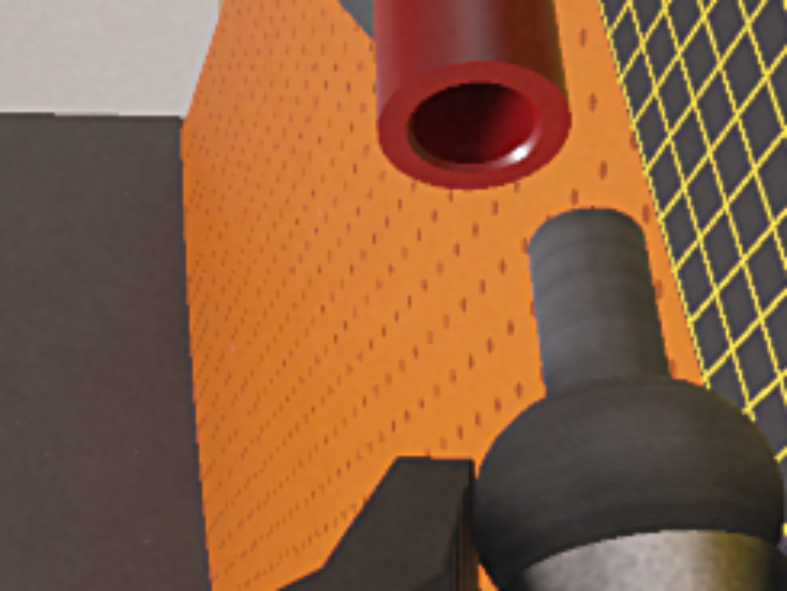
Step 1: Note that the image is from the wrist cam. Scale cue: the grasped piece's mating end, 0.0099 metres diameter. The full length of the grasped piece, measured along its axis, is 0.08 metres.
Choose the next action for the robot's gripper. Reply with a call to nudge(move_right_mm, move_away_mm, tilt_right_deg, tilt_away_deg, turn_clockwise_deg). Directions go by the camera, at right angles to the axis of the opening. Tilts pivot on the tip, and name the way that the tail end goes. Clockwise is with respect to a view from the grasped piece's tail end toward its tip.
nudge(-8.4, 0.0, 0, 0, 0)
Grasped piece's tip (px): [585, 241]
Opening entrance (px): [474, 129]
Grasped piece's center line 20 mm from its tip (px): [619, 454]
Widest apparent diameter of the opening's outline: 124 px
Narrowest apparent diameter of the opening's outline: 81 px
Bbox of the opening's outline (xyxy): [412, 86, 535, 168]
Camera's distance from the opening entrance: 12.3 cm
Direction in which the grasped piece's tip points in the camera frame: [-0.17, -0.79, 0.59]
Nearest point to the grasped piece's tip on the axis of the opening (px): [486, 253]
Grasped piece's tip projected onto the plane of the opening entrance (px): [567, 117]
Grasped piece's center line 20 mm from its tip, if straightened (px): [619, 454]
